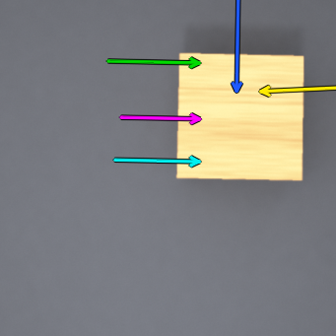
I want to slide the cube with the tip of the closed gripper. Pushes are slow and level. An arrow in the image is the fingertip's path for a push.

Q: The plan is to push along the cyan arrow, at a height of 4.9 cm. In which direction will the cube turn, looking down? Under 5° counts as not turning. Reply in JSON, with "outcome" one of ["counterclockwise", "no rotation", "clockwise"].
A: {"outcome": "counterclockwise"}
